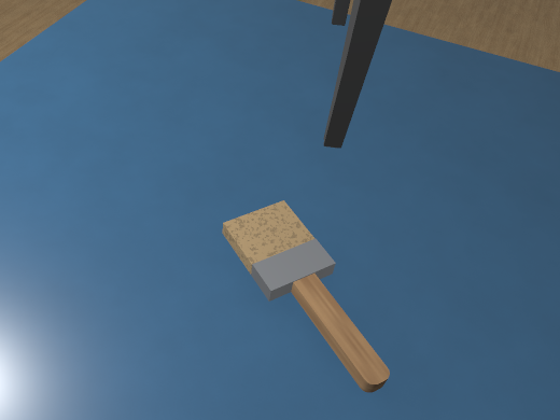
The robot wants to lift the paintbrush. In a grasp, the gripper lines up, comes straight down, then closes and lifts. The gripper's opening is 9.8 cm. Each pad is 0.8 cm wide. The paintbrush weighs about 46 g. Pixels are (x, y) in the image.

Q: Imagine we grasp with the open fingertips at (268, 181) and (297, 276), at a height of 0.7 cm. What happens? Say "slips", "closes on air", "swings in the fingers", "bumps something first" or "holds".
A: bumps something first
